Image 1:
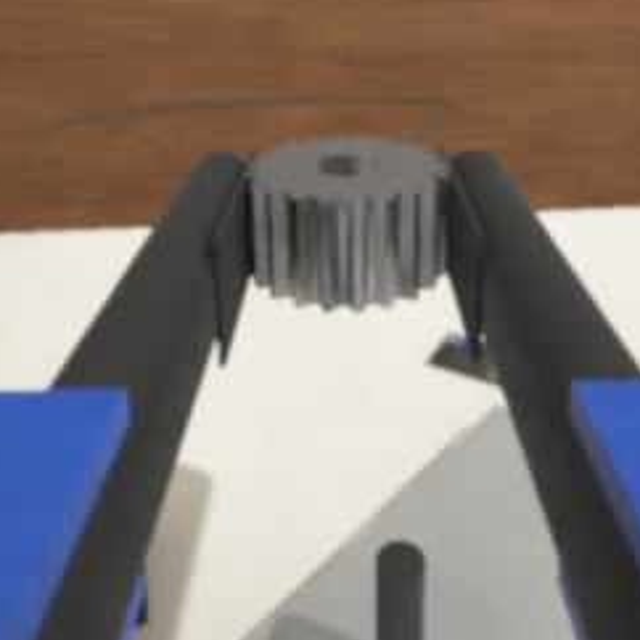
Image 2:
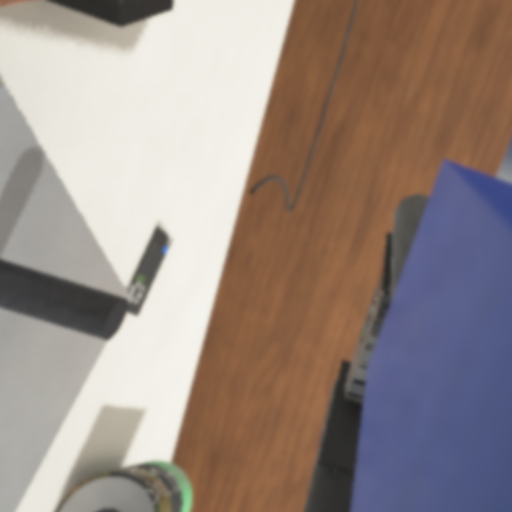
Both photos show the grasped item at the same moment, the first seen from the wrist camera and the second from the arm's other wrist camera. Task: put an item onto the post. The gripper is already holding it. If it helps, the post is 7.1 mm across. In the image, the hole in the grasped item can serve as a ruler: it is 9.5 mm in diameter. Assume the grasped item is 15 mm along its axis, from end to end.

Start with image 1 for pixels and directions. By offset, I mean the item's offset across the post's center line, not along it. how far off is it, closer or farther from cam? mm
farther, 14.2 mm
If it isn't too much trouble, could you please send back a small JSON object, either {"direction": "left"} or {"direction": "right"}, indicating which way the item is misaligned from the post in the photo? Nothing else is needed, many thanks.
{"direction": "left"}
